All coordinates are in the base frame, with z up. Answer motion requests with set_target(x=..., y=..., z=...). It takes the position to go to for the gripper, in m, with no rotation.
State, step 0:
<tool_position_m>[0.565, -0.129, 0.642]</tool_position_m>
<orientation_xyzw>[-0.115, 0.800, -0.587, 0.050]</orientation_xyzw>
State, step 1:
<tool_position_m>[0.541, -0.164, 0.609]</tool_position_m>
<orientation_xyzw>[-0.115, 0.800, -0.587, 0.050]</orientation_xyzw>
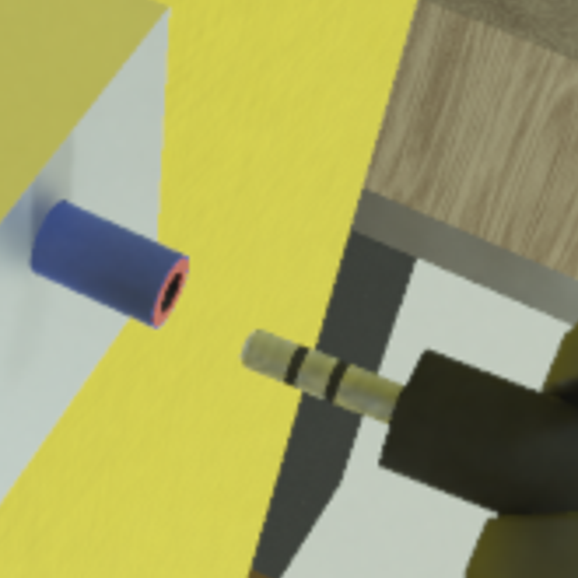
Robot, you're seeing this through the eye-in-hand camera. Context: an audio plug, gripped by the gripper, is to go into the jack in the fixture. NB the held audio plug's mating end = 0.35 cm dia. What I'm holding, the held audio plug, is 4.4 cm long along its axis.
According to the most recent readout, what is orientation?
[-0.115, 0.800, -0.587, 0.050]

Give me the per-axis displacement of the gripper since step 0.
[-0.024, -0.035, -0.033]

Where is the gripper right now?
[0.541, -0.164, 0.609]
